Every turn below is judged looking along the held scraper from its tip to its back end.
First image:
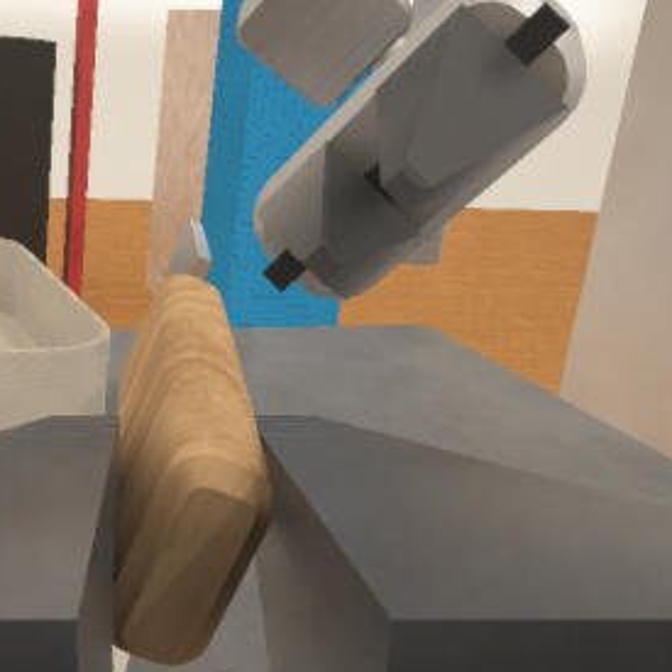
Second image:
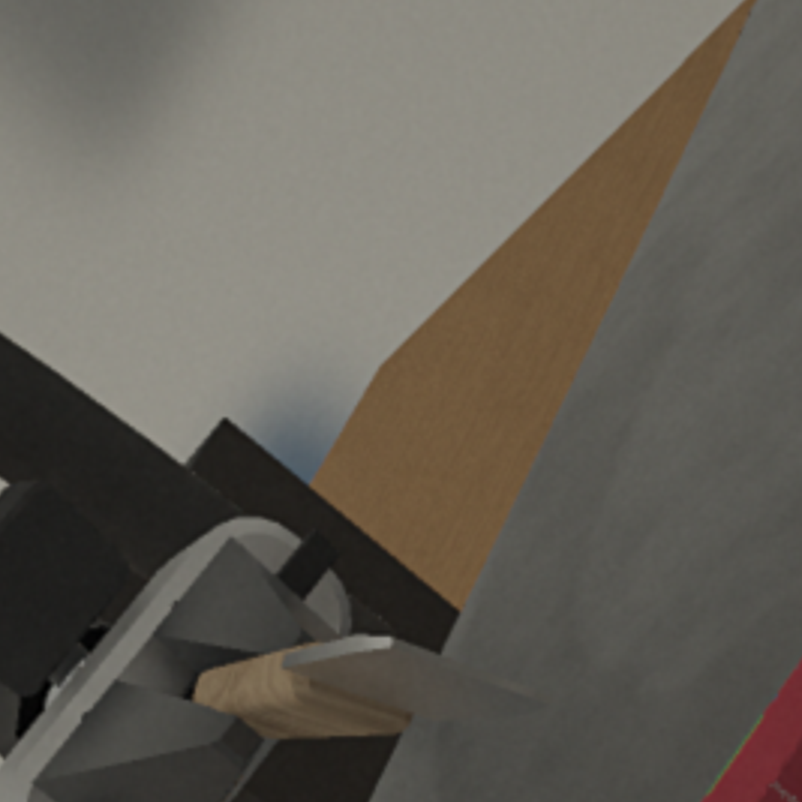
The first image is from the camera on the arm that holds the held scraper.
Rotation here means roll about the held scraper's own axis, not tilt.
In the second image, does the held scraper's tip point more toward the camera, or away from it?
toward
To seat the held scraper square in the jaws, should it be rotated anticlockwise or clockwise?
clockwise
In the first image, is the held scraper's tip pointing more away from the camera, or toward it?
away
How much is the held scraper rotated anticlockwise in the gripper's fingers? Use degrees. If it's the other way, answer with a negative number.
23
